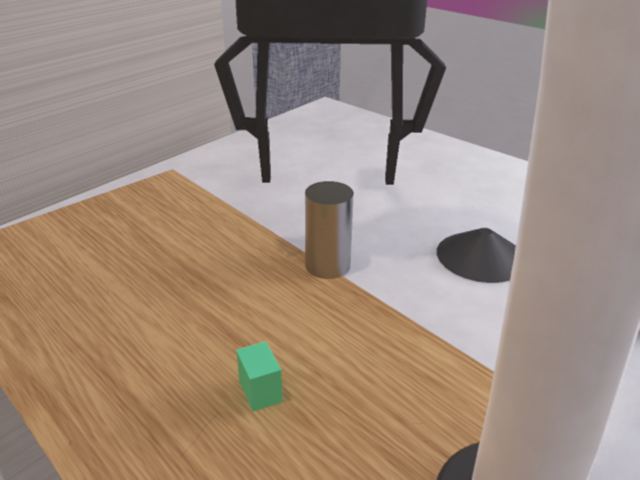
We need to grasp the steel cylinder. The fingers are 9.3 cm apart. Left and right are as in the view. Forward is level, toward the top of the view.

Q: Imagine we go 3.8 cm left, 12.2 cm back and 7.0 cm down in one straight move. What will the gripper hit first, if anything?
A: Nothing
